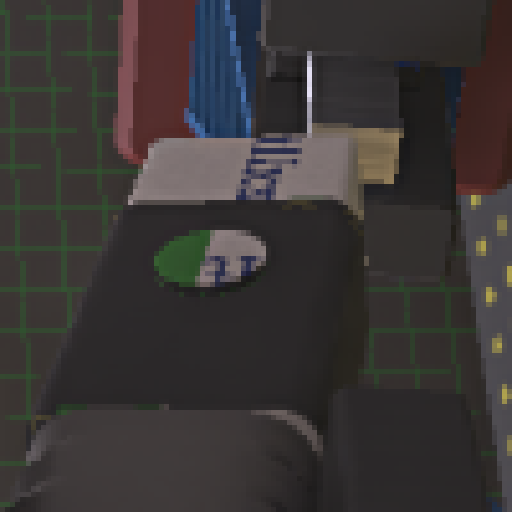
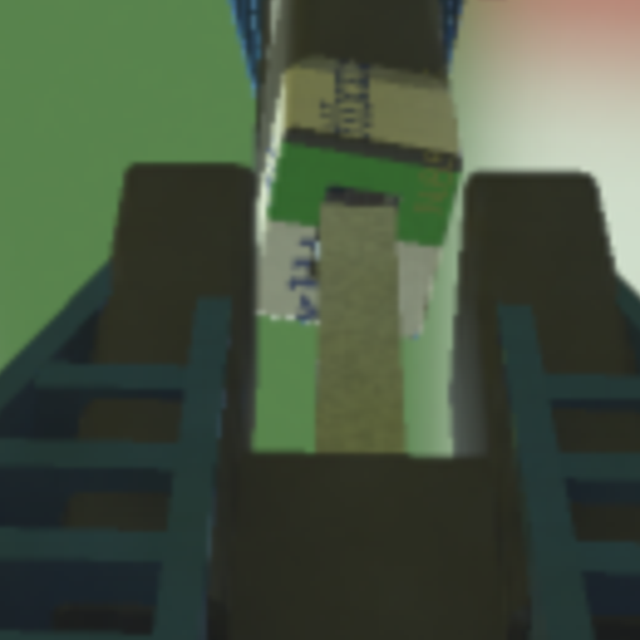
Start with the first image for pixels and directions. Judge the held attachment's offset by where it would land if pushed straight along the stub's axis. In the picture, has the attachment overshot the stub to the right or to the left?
It has overshot to the left.
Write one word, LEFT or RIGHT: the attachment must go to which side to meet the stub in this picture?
RIGHT
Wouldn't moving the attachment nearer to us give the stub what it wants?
No
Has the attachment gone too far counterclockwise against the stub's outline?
Yes
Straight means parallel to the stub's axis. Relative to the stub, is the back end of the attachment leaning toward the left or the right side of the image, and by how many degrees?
Toward the left side, 6 degrees
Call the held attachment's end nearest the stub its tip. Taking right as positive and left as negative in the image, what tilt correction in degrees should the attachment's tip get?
-6°
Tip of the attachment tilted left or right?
Right
